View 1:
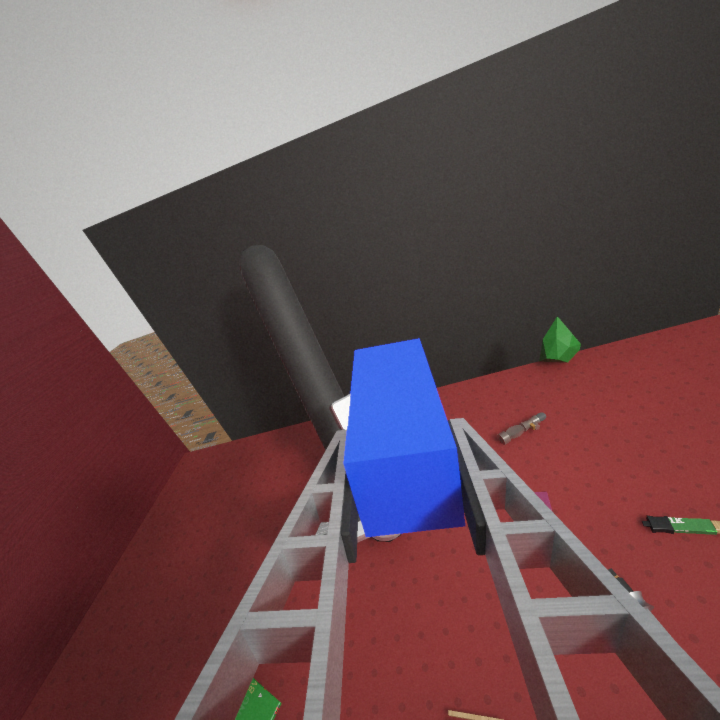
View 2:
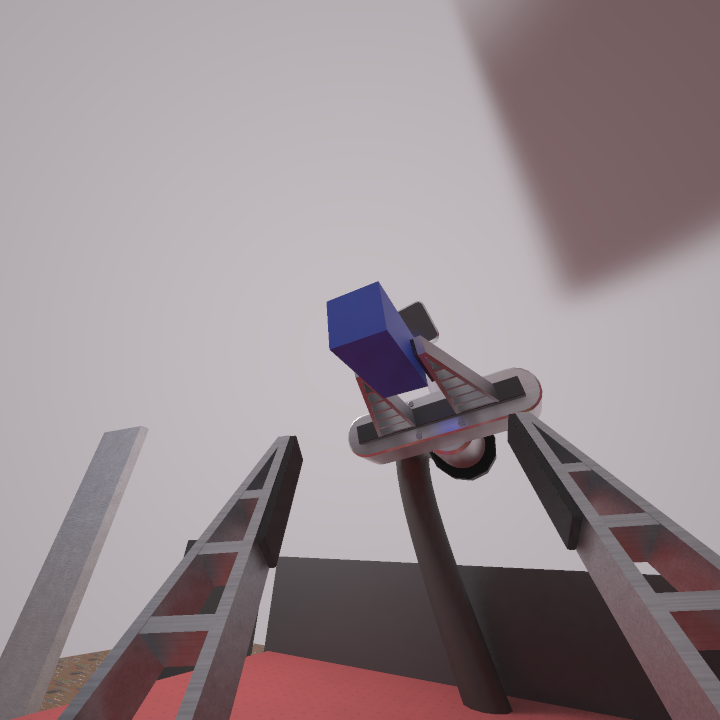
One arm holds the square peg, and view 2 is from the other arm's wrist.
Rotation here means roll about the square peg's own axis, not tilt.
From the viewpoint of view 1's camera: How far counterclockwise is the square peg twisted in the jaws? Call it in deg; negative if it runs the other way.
3

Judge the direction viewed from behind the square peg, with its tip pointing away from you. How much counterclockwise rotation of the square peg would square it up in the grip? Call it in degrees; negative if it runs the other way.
-3

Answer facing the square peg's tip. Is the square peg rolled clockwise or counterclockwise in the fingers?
Clockwise

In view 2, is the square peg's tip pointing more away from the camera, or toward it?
Toward
